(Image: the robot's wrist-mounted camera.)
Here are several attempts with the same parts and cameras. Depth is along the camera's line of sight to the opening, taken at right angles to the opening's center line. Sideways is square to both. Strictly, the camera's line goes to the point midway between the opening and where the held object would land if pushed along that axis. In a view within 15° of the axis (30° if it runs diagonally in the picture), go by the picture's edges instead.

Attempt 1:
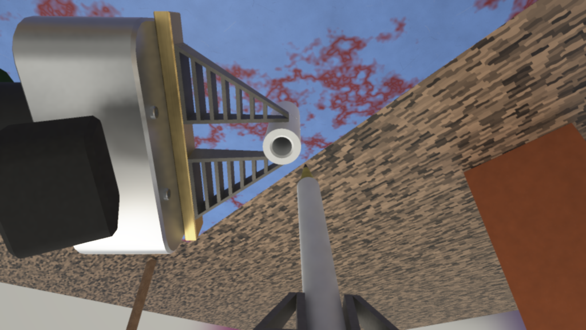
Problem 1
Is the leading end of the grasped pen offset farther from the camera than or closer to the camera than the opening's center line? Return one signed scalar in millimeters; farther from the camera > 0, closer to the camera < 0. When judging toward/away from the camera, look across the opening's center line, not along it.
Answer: +5
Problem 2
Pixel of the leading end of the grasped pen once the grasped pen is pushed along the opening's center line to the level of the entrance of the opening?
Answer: (305, 159)
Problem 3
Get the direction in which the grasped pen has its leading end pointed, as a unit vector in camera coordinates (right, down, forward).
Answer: [0.00, -0.42, 0.91]

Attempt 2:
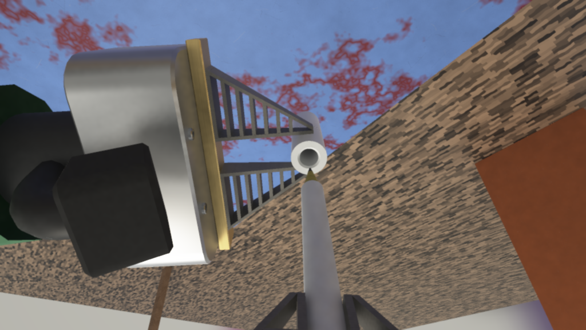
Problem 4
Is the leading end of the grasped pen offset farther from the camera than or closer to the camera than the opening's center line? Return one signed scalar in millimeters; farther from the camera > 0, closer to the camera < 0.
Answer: 0
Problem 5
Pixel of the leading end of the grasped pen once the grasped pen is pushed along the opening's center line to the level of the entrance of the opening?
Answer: (309, 158)
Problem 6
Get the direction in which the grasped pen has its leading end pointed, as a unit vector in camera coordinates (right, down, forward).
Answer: [0.02, -0.40, 0.92]

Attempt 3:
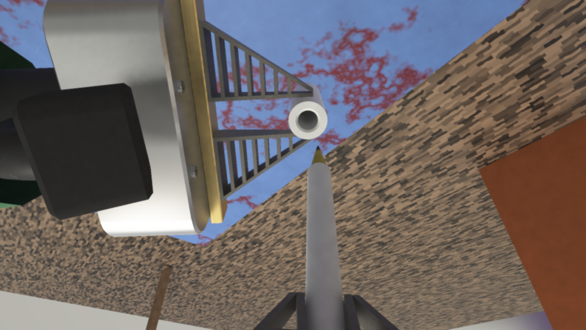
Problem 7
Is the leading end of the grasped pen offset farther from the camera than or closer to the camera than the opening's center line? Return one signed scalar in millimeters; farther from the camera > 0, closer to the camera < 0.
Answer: +9
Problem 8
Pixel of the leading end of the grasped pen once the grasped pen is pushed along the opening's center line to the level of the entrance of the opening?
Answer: (316, 139)
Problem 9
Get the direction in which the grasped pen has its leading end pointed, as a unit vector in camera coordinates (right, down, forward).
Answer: [0.06, -0.52, 0.85]

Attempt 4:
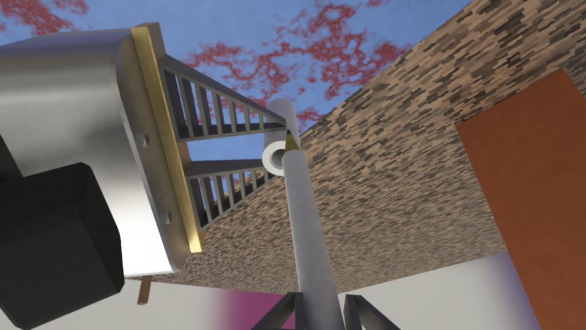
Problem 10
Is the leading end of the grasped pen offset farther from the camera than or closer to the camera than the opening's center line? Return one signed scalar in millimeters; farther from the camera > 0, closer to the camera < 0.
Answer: -13
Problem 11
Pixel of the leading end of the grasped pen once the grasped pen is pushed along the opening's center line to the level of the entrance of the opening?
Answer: (288, 129)
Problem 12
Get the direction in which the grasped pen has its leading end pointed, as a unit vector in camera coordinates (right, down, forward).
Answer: [-0.09, -0.61, 0.79]

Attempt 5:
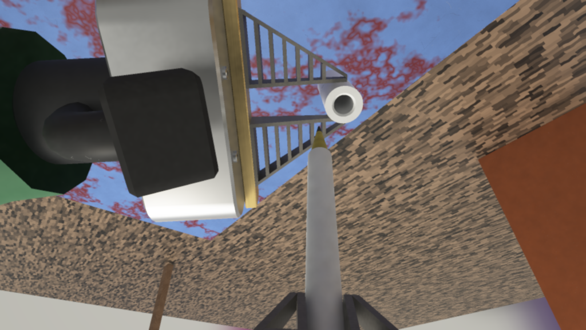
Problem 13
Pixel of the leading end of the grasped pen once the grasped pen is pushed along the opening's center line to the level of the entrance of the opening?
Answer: (316, 114)
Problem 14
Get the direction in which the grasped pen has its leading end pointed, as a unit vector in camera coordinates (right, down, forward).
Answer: [0.06, -0.63, 0.78]

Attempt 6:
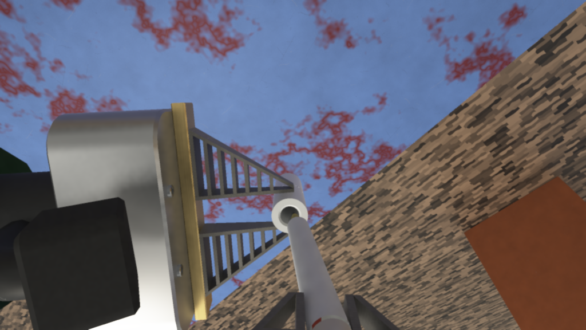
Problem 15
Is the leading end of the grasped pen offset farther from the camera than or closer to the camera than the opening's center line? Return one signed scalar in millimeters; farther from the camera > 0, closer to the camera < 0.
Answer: -3
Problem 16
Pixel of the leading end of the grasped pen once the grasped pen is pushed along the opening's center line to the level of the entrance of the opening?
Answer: (293, 209)
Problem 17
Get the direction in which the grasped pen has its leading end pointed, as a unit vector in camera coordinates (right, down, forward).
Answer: [-0.06, -0.13, 0.99]

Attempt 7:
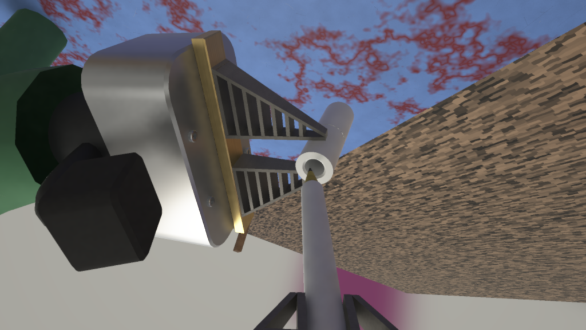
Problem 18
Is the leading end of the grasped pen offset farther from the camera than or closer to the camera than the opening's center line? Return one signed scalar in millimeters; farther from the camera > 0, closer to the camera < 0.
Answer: 0
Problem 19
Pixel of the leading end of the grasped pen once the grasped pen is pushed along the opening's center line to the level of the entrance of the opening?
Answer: (311, 166)
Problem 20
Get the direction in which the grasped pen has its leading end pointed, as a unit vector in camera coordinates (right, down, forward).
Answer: [0.02, -0.40, 0.92]
